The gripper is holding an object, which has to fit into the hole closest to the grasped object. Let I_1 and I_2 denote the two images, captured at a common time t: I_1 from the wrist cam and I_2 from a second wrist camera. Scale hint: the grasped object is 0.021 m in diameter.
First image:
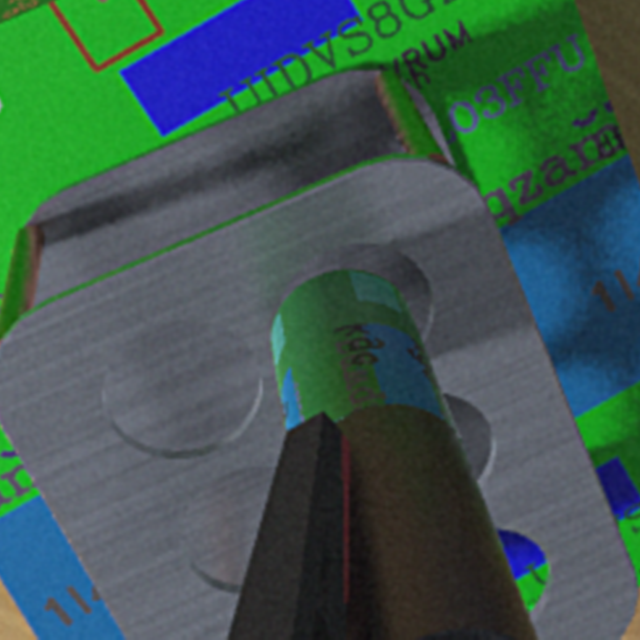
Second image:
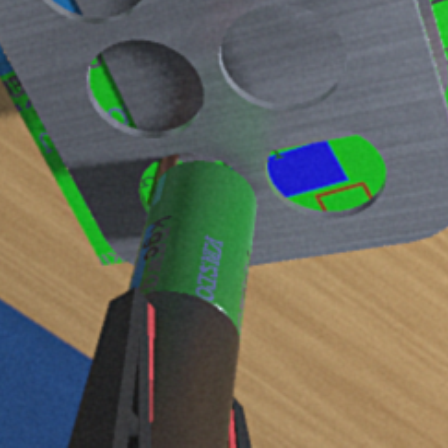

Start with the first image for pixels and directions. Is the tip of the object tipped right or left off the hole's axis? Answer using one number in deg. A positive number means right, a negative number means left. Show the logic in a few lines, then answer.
Tip at (342, 332)
50 mm back along its center line: (409, 573)
If it were straight, that would be at (409, 573)
The difference has a component of 0.0 px left
At about 9.26 px/mm, that's 0.0 / 9.26 = 0.0 mm
Its tail end leans asin(0.0 / 50) = 0° that way
Final answer: 0
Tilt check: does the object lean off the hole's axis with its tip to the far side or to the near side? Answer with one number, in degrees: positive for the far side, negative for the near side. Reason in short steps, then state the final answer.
If it were straight, the object would be seen about 32° from end-on
It's seen about 32° from end-on
Its tail end leans 32 - 32 = 0°
Final answer: 0
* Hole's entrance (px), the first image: (356, 314)
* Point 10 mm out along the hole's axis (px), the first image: (368, 351)
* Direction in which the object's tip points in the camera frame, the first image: [-0.15, -0.28, 0.95]
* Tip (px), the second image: (205, 199)
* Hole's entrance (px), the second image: (194, 197)
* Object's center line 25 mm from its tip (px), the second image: (186, 294)
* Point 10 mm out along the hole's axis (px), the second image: (187, 231)
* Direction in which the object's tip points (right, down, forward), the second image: [0.18, -0.50, 0.85]
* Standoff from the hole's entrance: 2.0 mm
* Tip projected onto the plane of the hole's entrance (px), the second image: (206, 193)
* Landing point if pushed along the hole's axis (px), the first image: (340, 325)
